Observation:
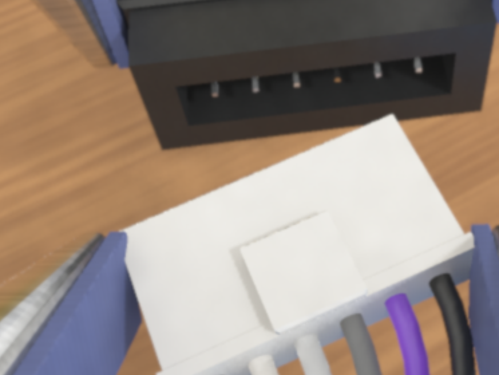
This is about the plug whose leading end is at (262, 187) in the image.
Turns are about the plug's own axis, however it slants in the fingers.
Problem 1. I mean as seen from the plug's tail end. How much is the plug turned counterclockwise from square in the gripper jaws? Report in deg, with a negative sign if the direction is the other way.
3
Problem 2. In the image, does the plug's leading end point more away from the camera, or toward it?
Away
